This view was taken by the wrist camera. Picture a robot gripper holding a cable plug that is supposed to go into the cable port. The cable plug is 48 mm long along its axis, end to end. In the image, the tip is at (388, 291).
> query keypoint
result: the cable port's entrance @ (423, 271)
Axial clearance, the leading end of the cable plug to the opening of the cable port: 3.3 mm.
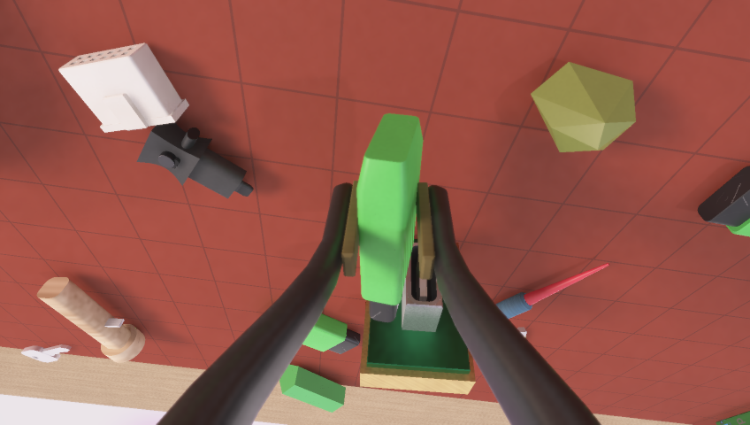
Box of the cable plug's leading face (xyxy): [367, 262, 406, 324]
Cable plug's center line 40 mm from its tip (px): (392, 171)
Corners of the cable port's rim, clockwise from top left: (410, 244), (433, 246), (437, 302), (411, 300)
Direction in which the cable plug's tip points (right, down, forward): [0.00, 0.75, 0.66]
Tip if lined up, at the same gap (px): (424, 265)
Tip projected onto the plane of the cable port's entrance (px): (387, 297)
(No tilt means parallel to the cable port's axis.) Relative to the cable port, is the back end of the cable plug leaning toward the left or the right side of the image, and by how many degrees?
Toward the left side, 2 degrees
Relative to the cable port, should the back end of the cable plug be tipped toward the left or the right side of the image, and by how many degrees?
Toward the right side, 2 degrees
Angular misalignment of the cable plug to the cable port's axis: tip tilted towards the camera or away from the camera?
Towards
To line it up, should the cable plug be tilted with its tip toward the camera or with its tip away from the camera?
Tilt it 5° with its tip away from the camera.
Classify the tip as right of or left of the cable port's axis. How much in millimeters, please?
Left, 9.0 mm
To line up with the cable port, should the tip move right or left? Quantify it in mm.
Right, 9.0 mm
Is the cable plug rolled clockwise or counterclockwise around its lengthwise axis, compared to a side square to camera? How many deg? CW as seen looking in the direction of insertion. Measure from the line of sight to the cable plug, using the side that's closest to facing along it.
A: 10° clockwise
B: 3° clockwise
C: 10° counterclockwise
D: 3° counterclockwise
A
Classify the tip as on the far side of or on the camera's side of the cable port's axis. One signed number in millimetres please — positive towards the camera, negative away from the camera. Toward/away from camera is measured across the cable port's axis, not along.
10.8
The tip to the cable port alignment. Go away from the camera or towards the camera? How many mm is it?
Away, 10.8 mm
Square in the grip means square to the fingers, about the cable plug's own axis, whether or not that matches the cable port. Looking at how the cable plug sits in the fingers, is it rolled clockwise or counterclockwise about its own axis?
Clockwise
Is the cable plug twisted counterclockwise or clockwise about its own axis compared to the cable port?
Clockwise
